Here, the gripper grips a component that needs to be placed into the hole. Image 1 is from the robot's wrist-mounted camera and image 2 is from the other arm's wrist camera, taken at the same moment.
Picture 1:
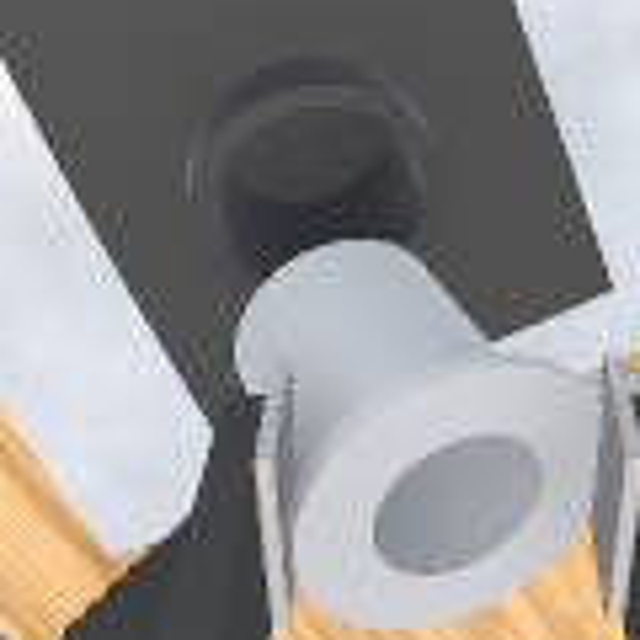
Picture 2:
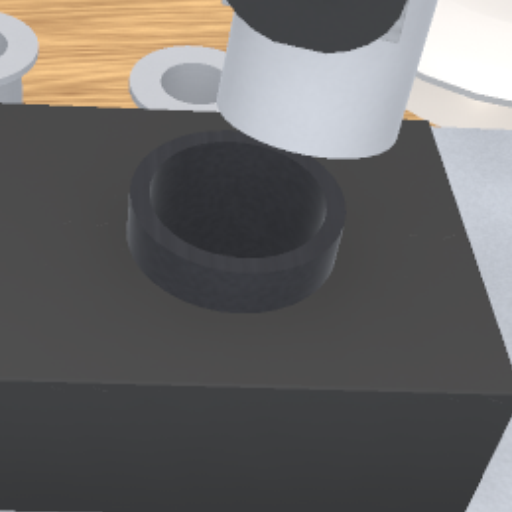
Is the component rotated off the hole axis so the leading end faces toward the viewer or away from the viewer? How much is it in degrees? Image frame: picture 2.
Toward, 12 degrees
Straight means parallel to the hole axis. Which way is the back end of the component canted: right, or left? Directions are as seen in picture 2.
It's canted right.
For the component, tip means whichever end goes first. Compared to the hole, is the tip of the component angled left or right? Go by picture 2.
Left.
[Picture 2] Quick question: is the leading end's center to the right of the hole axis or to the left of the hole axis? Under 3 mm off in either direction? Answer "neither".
Right
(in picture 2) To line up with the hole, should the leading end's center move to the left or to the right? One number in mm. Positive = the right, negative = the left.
-7.2
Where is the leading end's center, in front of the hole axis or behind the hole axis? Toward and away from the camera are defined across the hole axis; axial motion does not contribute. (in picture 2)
In front
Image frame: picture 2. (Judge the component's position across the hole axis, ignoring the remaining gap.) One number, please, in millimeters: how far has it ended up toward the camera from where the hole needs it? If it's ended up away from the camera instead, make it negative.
+1.2 mm
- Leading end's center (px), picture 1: [339, 333]
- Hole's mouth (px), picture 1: [319, 203]
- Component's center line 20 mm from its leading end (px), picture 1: [414, 442]
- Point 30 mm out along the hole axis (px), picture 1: [359, 350]
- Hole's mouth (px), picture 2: [237, 196]
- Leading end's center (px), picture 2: [306, 115]
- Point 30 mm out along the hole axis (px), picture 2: [267, 12]
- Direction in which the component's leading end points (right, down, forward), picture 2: [-0.14, 0.84, 0.53]
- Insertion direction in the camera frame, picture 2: [-0.06, 0.72, 0.69]
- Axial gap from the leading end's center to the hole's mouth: 16.7 mm
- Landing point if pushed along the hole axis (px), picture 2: [286, 211]
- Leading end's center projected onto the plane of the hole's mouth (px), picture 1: [319, 255]
